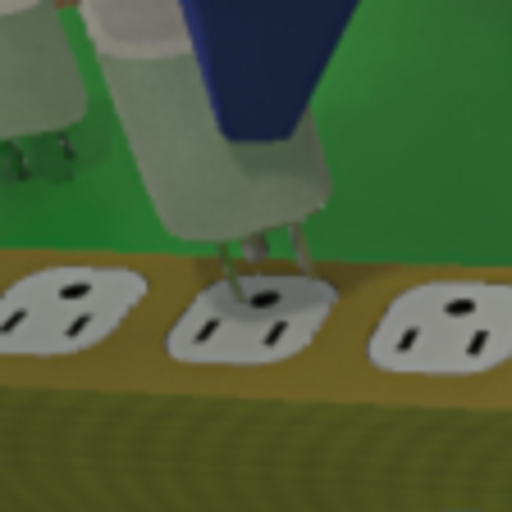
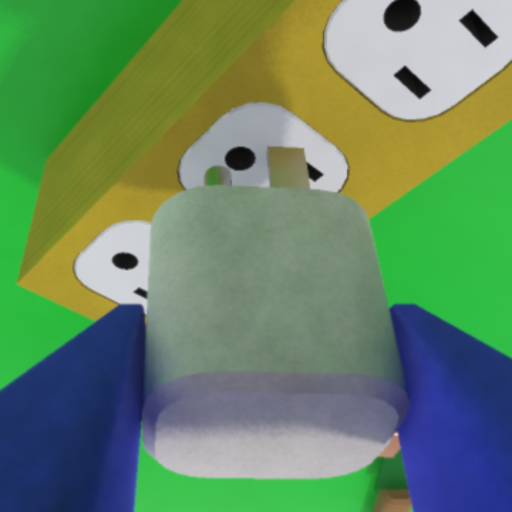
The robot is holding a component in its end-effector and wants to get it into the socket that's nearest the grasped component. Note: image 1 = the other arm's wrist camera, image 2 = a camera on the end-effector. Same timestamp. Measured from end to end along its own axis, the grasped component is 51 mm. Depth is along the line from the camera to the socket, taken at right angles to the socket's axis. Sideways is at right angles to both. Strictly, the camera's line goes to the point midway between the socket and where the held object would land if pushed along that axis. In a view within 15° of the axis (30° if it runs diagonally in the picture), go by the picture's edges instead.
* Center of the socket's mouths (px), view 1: (252,316)
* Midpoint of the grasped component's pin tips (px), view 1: (266,271)
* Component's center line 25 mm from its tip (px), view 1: (226,147)
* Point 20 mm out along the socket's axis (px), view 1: (221,219)
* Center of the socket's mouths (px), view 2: (263,174)
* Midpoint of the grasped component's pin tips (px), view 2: (250,175)
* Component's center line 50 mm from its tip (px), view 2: (272,430)
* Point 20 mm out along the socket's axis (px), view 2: (268,252)
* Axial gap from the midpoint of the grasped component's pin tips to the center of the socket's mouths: 6.3 mm
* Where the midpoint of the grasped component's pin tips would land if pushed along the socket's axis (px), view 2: (249,152)
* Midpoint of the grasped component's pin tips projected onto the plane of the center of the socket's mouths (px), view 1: (275,300)

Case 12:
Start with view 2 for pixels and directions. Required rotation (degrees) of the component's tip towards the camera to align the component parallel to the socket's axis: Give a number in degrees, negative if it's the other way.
-1

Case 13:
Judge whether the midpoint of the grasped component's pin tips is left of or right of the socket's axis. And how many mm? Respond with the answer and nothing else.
Left, 2.3 mm

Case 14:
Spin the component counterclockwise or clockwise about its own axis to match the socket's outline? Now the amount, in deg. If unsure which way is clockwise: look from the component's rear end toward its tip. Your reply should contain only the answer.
Clockwise, 36°

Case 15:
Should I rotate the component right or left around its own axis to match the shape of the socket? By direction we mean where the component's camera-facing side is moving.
Right

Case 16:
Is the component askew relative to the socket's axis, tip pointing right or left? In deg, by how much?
Left, 1°

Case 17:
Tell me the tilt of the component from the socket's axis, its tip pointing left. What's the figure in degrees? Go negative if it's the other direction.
1

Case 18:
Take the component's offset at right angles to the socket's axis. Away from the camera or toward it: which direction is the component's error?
Toward the camera.
